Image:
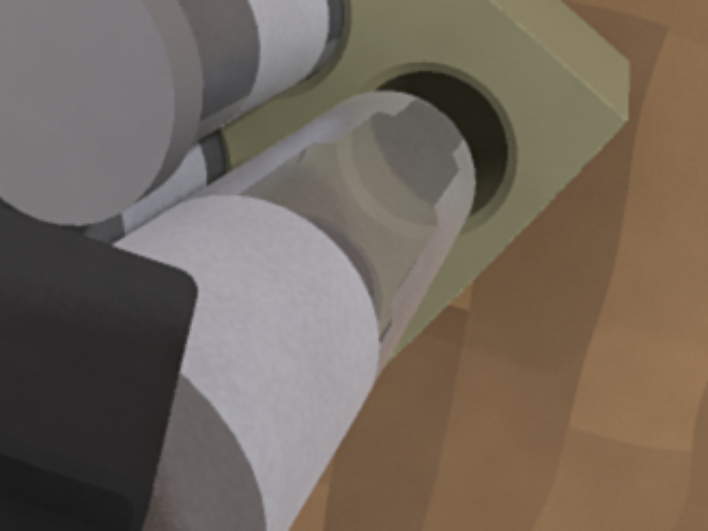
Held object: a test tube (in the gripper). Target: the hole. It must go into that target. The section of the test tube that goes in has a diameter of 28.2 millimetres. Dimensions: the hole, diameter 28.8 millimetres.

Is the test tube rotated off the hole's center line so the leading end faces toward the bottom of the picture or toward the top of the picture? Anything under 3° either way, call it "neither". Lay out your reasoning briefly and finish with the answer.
Leading end at (388, 177)
50 mm back along its center line: (280, 290)
If it were straight, that would be at (274, 305)
The difference has a component of 15.7 px toward the top of the picture
At about 8.1 px/mm, that's 15.7 / 8.1 = 1.9 mm
Its back end leans asin(1.9 / 50) = 2° that way, so its leading end points toward the bottom of the picture
So: neither
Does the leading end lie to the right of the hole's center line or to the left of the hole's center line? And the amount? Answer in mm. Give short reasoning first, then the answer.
Leading end at (388, 177), hole at (425, 153)
Gap along the axis ≈ 18.0 mm
Pushed straight in, it lands at (414, 147)
Its miss has a component of 11.3 px to the left
Scale that way ≈ 5.52 px/mm
Offset = 11.3 / 5.52 = 2.0 mm
So: 2.0 mm left
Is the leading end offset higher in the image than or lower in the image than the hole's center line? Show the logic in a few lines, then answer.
Leading end at (388, 177), hole at (425, 153)
Gap along the axis ≈ 18.0 mm
Pushed straight in, it lands at (414, 147)
Its miss has a component of 4.7 px toward the top of the picture
Scale that way ≈ 5.43 px/mm
Offset = 4.7 / 5.43 = 0.9 mm
So: Higher
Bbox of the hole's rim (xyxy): [347, 73, 506, 229]
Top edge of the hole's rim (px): (427, 73)
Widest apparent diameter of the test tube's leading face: 158 px
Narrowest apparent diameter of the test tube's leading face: 148 px
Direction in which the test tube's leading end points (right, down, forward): [0.29, -0.18, 0.94]
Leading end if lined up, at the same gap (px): (401, 183)
